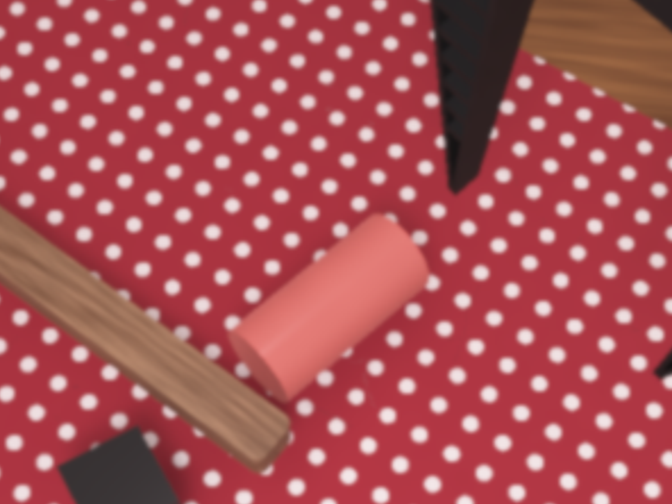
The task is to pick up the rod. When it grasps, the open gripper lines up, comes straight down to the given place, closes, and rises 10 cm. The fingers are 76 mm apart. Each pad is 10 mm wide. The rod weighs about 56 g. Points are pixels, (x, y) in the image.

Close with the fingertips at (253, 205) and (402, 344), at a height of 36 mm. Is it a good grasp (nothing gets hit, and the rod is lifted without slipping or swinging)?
No.
